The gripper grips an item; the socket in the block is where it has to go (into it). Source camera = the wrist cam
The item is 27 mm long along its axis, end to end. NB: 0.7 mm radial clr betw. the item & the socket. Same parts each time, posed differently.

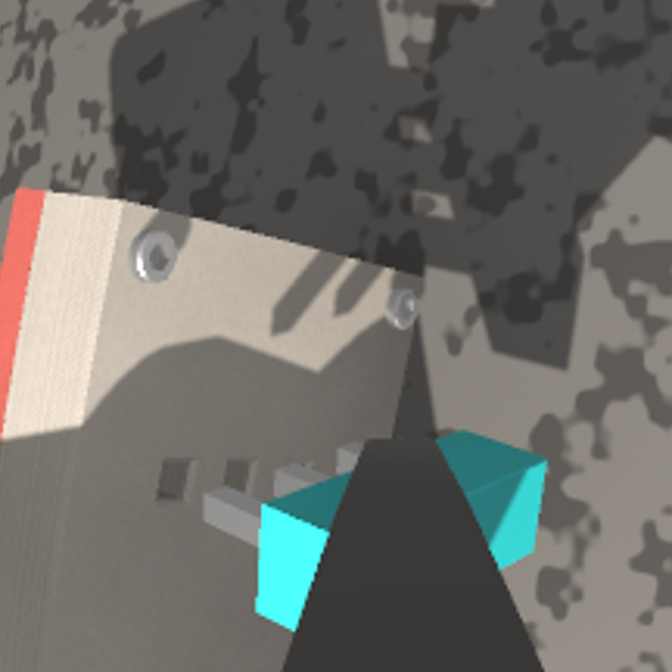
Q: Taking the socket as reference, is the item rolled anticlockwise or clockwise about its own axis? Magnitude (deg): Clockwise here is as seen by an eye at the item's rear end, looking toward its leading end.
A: 14.9 deg anticlockwise
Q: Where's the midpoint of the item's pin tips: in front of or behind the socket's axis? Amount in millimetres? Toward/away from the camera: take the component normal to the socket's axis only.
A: 4.5 mm in front
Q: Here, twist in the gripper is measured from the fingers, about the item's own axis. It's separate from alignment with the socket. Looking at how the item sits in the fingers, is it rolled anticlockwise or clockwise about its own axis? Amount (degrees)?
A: 7.2 deg clockwise
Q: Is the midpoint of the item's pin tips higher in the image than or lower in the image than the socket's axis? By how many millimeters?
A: 2.2 mm higher
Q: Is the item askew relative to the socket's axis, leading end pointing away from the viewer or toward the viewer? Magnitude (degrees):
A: 0.5 deg away
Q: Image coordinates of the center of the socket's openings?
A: (239, 481)
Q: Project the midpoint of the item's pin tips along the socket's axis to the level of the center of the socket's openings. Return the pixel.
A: (223, 459)

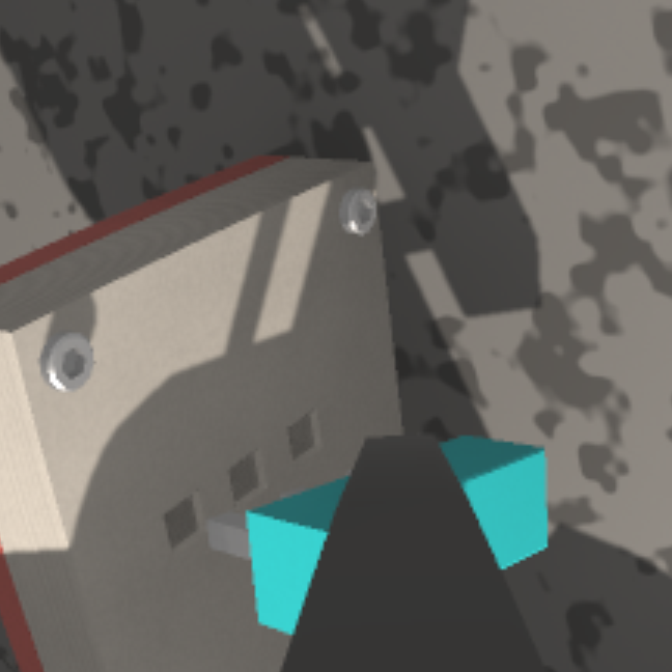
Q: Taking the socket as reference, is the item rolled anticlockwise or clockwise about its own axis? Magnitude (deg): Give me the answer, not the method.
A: 12.1 deg clockwise
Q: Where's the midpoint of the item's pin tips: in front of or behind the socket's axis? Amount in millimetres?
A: 2.3 mm behind
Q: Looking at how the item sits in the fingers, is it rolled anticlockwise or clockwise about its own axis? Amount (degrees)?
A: 5.8 deg clockwise
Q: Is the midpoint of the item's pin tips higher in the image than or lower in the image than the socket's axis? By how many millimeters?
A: 1.5 mm lower
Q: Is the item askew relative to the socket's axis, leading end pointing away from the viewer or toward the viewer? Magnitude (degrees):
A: 9.5 deg away
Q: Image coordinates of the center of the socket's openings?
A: (248, 478)
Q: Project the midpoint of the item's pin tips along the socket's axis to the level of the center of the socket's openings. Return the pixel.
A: (255, 493)

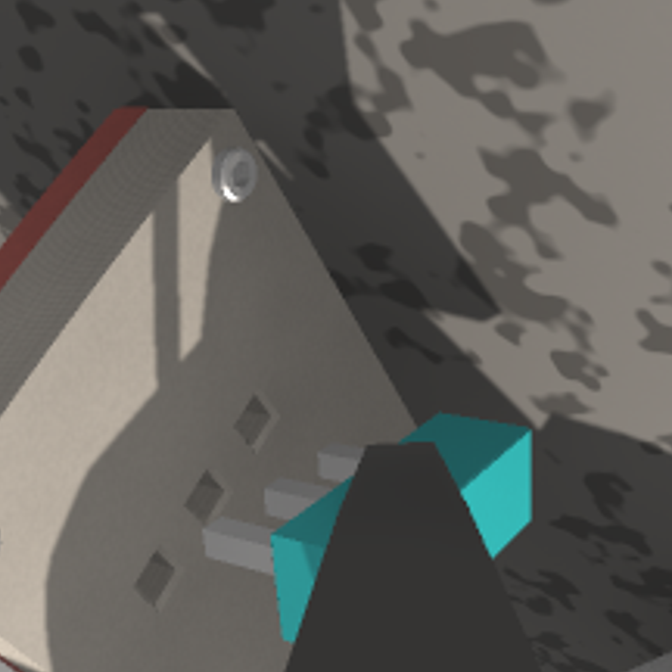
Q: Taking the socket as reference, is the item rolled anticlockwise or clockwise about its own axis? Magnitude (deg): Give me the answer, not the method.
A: 33.3 deg clockwise
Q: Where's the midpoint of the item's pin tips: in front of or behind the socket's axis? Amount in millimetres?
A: 5.5 mm behind
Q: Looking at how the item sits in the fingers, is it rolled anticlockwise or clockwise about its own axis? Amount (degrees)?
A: 0.0 deg
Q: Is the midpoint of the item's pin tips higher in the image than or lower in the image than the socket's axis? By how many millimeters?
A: 2.5 mm higher
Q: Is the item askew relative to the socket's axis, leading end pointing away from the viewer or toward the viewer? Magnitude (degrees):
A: 3.5 deg toward
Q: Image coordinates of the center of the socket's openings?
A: (209, 497)
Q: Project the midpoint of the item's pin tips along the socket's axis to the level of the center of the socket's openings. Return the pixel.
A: (242, 486)

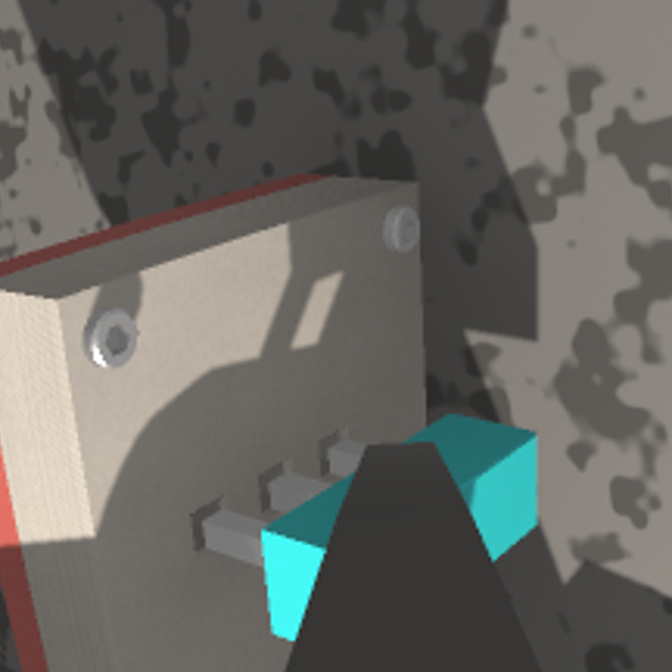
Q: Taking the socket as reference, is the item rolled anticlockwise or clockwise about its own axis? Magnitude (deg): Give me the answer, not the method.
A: 0.0 deg
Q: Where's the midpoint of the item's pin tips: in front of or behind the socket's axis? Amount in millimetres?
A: 0.0 mm
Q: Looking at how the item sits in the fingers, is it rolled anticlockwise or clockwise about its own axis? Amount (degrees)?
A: 0.0 deg
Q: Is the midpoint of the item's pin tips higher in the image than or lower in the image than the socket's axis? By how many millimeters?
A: 0.0 mm
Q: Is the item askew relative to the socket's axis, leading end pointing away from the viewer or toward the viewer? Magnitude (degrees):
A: 0.0 deg
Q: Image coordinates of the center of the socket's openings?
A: (276, 489)
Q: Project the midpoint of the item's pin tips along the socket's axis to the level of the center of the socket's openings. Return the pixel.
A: (276, 489)

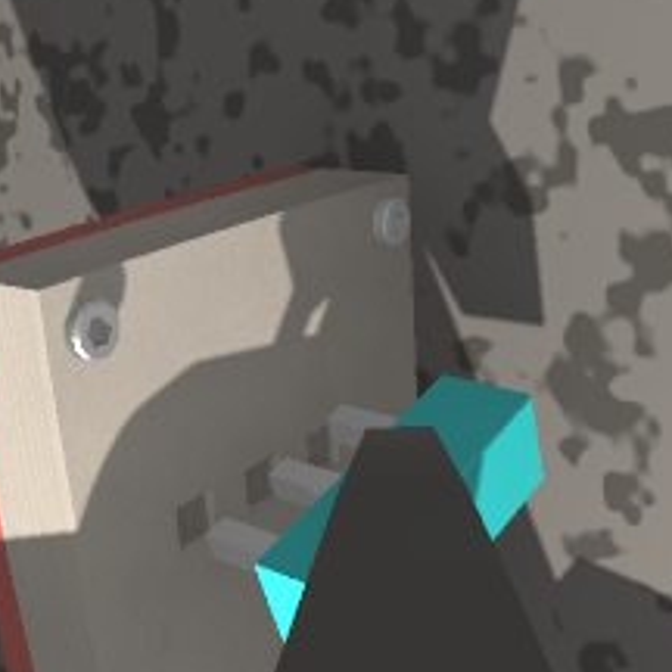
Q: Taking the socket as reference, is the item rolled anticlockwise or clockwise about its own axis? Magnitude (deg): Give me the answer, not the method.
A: 15.8 deg anticlockwise
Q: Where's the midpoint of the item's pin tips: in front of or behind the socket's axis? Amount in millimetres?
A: 2.1 mm behind
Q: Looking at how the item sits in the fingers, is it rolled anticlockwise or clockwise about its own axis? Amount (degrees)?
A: 15.7 deg anticlockwise
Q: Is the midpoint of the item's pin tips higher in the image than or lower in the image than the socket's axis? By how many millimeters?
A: 1.4 mm higher
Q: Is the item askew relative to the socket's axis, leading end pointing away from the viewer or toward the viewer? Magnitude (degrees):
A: 1.0 deg away
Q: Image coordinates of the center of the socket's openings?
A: (263, 484)
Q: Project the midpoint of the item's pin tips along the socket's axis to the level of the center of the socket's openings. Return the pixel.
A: (277, 476)
